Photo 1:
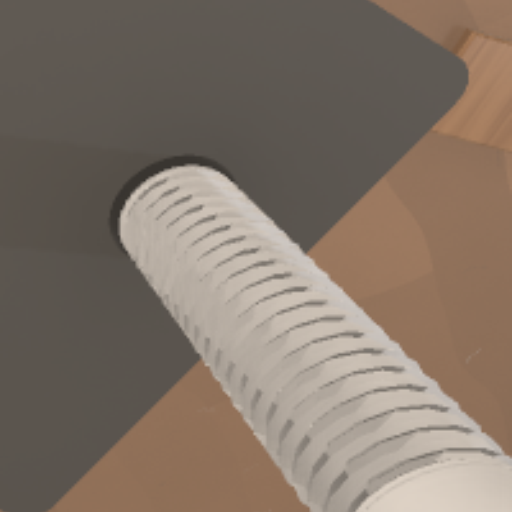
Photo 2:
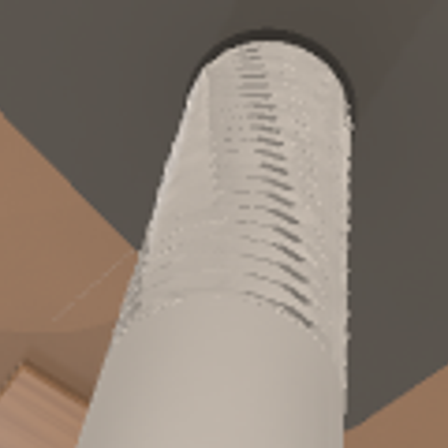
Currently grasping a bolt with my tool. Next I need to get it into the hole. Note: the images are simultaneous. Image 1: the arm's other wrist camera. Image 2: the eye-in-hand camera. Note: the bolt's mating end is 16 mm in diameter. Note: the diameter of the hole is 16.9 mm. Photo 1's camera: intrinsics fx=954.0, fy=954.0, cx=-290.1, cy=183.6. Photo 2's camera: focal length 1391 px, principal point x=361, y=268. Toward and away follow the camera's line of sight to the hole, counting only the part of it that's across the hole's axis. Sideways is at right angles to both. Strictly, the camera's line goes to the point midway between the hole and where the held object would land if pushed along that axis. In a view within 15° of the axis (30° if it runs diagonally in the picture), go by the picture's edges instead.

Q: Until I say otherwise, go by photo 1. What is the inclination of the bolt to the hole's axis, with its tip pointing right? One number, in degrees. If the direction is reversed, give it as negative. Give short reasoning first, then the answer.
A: Tip at x=176, y=215
30 mm back along its center line: x=299, y=361
If it were straight, that would be at x=299, y=361
The difference has a component of 0.0 px right
At about 10.27 px/mm, that's 0.0 / 10.27 = 0.0 mm
Its back end leans asin(0.0 / 30) = 0° that way
Answer: 0
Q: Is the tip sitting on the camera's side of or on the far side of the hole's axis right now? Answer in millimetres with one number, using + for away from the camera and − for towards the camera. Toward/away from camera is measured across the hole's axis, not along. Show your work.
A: Photo 1: tip at x=176, y=215, hole at x=173, y=211
Photo 2: tip at x=270, y=116, hole at x=270, y=112
Let g be the gap along the axis, d the offset away from photo 1's camera, and s the offset to the right in photo 1
s ≈ 0.0 mm
In photo 1 it looks 0.6 mm out along the axis: 0.63 g + 0.78 d = 0.6
In photo 2 it looks 0.0 mm across the axis (right is positive): -0.85 d + 0.53 s = 0.0
Solving: g = 1.0 mm, d = 0.0 mm
Answer: 0.0
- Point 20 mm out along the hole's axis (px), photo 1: x=247, y=299
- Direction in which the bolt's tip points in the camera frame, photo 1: [0.00, -0.48, 0.88]
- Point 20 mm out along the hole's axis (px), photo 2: x=256, y=194
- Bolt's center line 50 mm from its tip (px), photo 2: x=224, y=386
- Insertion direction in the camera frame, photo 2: [0.00, -0.45, 0.89]
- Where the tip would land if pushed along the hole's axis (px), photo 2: x=270, y=112
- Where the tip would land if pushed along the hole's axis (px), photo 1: x=173, y=211
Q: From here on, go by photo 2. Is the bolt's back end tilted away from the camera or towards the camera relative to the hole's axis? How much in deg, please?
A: 0 degrees
